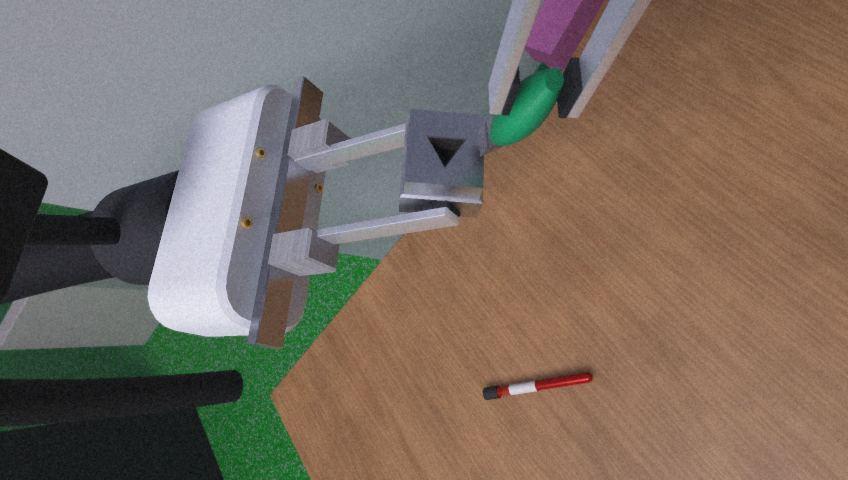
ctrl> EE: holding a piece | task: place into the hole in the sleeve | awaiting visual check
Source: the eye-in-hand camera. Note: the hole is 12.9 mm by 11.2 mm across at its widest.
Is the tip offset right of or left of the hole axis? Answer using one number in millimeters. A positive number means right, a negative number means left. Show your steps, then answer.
Tip at (486, 145), hole at (446, 147)
Gap along the axis ≈ 3.4 mm
Pushed straight in, it lands at (484, 150)
Its miss has a component of 38.1 px right
Scale that way ≈ 2.82 px/mm
Offset = 38.1 / 2.82 = 13.5 mm
Answer: 13.5
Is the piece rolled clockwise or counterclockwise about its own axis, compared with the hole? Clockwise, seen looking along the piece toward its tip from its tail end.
clockwise
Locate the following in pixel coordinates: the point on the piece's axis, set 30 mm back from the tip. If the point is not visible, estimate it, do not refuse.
(537, 96)
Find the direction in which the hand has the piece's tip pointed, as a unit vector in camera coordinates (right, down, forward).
[-0.39, 0.31, 0.87]
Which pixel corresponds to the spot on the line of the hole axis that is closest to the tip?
(447, 142)
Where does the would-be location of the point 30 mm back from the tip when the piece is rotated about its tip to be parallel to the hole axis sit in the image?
(504, 91)
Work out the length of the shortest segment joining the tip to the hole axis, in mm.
13.8 mm
